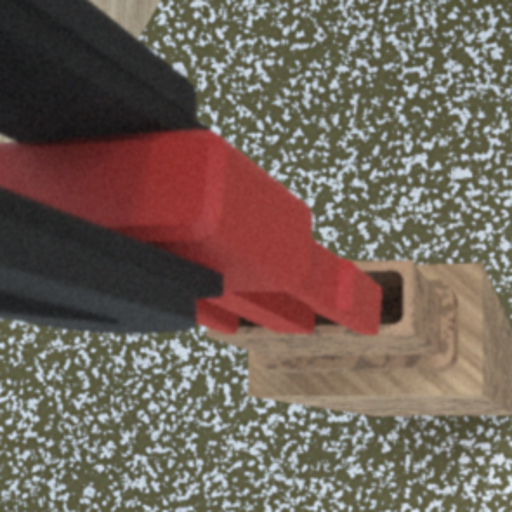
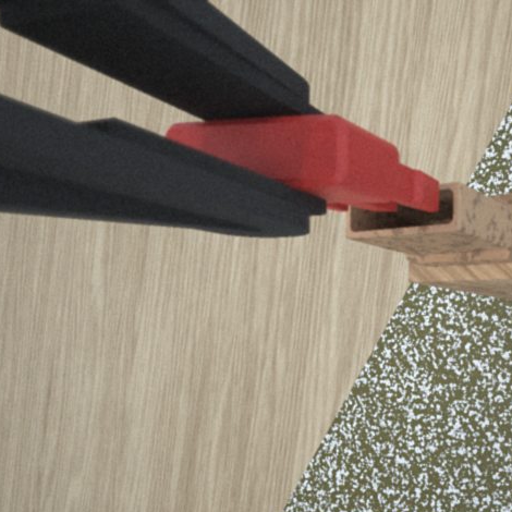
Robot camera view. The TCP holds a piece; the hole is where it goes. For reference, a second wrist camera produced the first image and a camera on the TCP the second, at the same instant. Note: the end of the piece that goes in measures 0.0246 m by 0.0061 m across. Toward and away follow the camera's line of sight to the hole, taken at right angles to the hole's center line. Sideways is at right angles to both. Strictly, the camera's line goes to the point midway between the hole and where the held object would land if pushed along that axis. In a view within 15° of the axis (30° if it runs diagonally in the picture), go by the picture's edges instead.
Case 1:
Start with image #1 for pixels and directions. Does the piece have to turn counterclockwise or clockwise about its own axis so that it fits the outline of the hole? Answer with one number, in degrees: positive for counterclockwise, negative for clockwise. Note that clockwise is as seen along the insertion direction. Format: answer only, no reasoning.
+3

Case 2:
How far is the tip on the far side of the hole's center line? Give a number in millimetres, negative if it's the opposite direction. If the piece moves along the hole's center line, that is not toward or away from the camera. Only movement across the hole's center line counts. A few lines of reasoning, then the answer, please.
Image #1: tip at (299, 310), hole at (307, 299)
Image #2: tip at (387, 196), hole at (399, 211)
Let g be the gap along the axis, d the offset away from image #1's camera, and s the offset downward in image #1
s ≈ 1.8 mm
In image #1 it looks 0.2 mm out along the axis: 0.3 g + 0.95 d - 0.02 s = 0.2
In image #2 it looks 3.3 mm out along the axis: 0.58 g - 0.81 d - 0.11 s = 3.3
Solving: g = 4.4 mm, d = -1.1 mm
Answer: -1.1

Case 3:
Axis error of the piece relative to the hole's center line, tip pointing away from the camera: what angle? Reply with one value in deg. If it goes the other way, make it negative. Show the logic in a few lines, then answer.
Tip at (299, 310)
30 mm back along its center line: (164, 238)
If it were straight, that would be at (214, 267)
The difference has a component of 60.3 px farther from the camera
At about 9.9 px/mm, that's 60.3 / 9.9 = 6.1 mm
Its rear end leans asin(6.1 / 30) = 12° that way, so its tip points closer to the camera
Answer: -12

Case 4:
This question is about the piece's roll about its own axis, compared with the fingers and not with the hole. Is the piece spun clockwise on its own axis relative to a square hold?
yes
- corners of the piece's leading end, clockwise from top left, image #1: (224, 287), (382, 286), (378, 335), (220, 333)
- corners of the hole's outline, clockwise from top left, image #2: (350, 200), (453, 188), (453, 223), (349, 232)
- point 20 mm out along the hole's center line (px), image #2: (337, 189)
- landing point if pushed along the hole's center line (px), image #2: (399, 201)
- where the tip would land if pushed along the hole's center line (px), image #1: (308, 315)

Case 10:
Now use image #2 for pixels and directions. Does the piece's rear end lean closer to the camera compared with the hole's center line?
yes
